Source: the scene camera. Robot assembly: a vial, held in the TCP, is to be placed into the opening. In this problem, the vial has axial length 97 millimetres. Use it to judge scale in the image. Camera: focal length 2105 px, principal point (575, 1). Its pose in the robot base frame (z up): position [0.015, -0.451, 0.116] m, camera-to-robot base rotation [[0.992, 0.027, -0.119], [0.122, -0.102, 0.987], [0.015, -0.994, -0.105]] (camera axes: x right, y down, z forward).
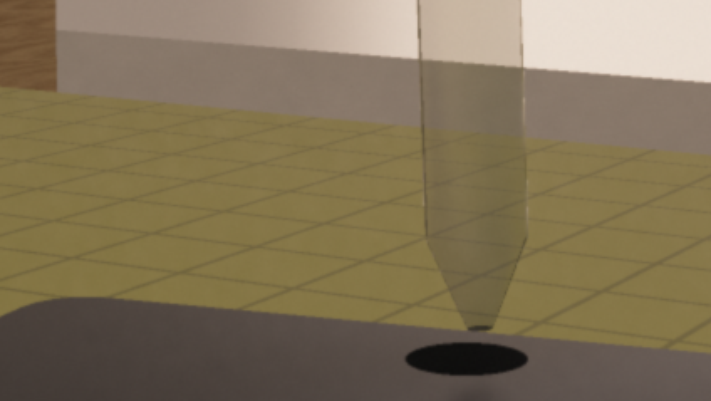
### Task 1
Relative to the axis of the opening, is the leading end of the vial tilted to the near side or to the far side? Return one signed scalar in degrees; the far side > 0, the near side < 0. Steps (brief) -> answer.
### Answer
Leading end at (479, 328)
30 mm back along its center line: (470, 44)
If it were straight, that would be at (482, 44)
The difference has a component of 0.7 px to the far side
At about 1.21 px/mm, that's 0.7 / 1.21 = 0.6 mm
Its top leans asin(0.6 / 30) = 1° that way, so its leading end points to the near side
=> -1

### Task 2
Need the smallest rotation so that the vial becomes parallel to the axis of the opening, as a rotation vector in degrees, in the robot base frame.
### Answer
[1, 3, 0]

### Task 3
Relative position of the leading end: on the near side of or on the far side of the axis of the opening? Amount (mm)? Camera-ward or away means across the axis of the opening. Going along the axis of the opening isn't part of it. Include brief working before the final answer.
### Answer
Leading end at (479, 328), opening at (466, 358)
Gap along the axis ≈ 3.2 mm
Pushed straight in, it lands at (479, 358)
Its miss has a component of 0.6 px to the far side
Scale that way ≈ 2.61 px/mm
Offset = 0.6 / 2.61 = 0.2 mm
=> far side, 0.2 mm

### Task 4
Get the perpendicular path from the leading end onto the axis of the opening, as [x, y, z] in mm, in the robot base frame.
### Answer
[-1.3, -0.4, 0.0]

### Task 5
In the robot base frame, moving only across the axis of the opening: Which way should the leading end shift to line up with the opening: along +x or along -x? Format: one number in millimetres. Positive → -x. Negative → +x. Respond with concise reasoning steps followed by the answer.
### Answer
Move right ≈ -1.4 mm, along [0.99, 0.17, 0.00]
Move to the far side ≈ -0.2 mm, along [-0.17, 0.99, 0.00]
x: -1.4 × 0.99 + -0.2 × -0.17 = -1.4 mm
=> 1.4

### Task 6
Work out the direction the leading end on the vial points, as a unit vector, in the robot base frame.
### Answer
[0.04, -0.01, -1.00]

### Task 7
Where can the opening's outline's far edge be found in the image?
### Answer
(467, 342)

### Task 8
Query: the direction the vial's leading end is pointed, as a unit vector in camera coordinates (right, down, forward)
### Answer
[0.03, 1.00, 0.09]

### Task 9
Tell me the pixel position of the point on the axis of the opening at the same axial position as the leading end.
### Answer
(466, 328)

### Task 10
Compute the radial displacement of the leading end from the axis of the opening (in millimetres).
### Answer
1.4 mm
